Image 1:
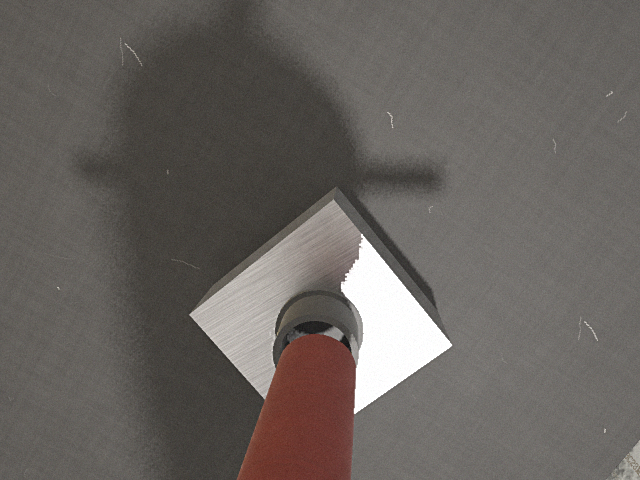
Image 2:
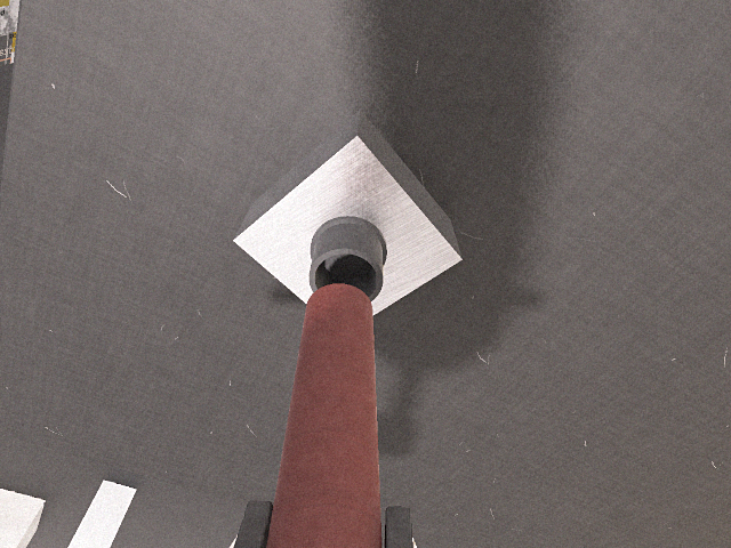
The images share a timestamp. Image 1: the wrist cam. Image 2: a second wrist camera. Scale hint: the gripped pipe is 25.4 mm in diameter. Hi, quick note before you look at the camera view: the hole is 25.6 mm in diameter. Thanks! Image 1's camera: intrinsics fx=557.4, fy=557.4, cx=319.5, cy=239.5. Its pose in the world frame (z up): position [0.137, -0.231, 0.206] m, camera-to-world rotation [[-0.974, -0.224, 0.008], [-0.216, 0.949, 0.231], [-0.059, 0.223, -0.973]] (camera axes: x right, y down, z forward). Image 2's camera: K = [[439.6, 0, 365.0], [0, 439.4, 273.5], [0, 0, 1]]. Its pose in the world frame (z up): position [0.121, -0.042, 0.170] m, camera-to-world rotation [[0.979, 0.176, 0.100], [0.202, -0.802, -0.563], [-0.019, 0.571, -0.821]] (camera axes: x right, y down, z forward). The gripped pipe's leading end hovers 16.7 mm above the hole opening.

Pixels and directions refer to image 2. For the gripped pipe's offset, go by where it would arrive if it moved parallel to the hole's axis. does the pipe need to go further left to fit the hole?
no
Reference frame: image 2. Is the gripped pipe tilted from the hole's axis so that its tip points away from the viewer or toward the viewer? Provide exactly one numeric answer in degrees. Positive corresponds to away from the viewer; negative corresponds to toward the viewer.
1
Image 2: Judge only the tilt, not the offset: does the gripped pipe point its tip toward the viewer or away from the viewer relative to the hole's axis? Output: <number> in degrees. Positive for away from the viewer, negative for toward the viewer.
1
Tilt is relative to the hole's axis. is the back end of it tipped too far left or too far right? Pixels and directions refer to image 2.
right
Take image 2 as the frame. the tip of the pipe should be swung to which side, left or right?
right
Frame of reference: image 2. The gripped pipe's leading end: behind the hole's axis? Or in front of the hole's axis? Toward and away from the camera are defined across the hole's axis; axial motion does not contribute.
Behind
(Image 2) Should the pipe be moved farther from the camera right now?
No
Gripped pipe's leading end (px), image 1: [317, 370]
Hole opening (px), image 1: [315, 355]
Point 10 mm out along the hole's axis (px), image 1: [313, 367]
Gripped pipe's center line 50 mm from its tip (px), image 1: [297, 470]
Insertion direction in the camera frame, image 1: [0.06, -0.22, 0.97]
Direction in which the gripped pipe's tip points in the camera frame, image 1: [0.09, -0.24, 0.97]
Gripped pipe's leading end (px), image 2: [339, 310]
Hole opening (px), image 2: [345, 280]
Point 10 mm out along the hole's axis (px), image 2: [344, 295]
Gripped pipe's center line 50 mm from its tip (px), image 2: [332, 419]
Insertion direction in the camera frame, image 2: [0.02, -0.57, 0.82]
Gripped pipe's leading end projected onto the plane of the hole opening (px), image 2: [342, 284]
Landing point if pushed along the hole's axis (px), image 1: [320, 349]
